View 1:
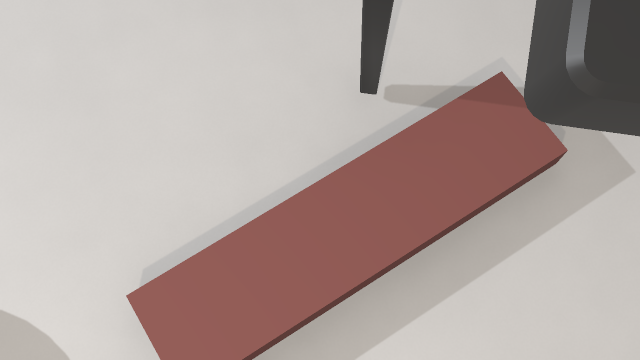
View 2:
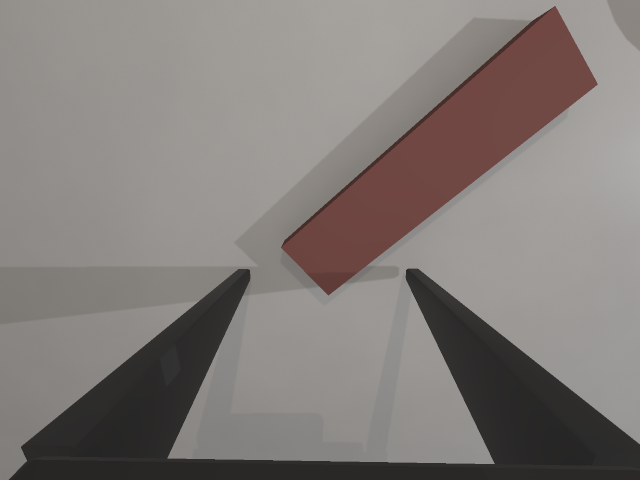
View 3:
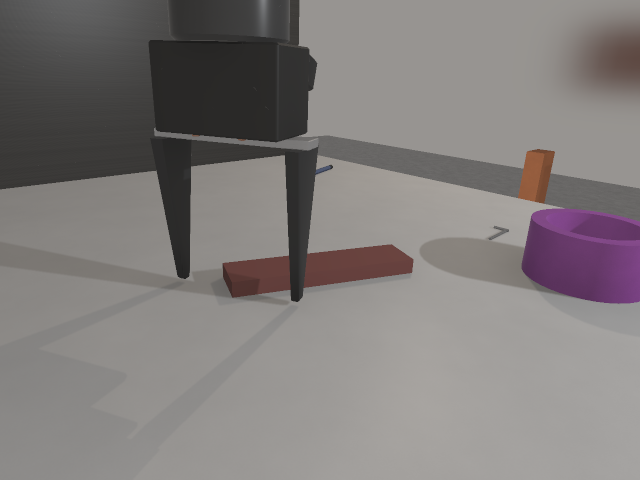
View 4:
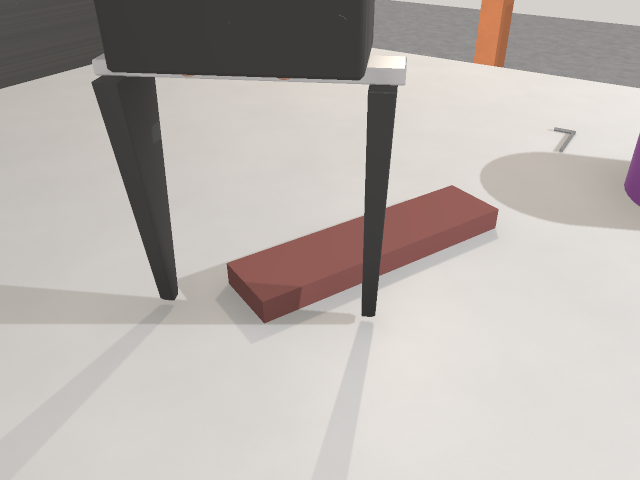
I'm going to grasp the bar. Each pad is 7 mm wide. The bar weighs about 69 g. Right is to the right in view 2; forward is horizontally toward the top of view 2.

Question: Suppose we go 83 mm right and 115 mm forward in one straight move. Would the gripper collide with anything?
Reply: Yes.
